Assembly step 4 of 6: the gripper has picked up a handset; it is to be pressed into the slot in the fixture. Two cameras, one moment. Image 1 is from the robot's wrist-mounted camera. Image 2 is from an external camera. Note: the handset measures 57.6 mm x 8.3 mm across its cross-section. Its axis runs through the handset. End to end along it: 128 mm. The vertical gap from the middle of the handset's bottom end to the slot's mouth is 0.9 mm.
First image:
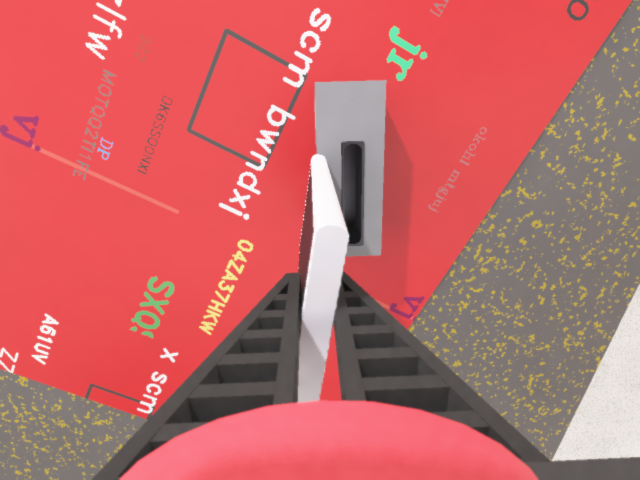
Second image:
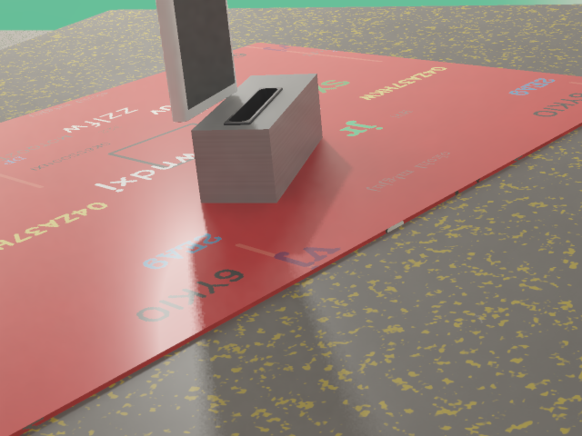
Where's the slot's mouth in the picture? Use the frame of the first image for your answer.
(352, 196)
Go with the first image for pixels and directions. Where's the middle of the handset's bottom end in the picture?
(312, 204)
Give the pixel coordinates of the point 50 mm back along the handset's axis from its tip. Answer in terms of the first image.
(313, 232)
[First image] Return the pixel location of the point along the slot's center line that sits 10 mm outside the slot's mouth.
(354, 200)
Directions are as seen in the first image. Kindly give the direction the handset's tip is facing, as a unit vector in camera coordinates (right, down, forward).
[-0.03, -0.34, 0.94]
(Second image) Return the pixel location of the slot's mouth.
(254, 103)
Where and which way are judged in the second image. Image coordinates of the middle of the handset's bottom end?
(206, 105)
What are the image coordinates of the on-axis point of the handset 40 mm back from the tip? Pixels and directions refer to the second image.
(196, 25)
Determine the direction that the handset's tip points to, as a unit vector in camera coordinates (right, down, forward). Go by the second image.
[0.09, 0.93, 0.37]
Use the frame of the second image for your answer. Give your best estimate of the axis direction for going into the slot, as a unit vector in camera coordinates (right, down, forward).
[0.09, 0.93, 0.37]
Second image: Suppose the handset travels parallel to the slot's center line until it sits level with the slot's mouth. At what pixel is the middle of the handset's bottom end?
(206, 107)
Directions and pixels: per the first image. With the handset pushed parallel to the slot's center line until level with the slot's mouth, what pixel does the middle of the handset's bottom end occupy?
(312, 204)
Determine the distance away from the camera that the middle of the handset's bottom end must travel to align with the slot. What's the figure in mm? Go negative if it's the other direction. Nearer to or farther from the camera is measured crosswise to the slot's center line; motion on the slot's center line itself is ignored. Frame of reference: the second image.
-4.2
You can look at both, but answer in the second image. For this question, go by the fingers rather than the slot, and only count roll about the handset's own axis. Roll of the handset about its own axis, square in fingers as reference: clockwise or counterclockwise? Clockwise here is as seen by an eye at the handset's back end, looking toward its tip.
Clockwise
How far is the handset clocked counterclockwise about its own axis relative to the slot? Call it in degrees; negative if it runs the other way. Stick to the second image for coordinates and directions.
-10
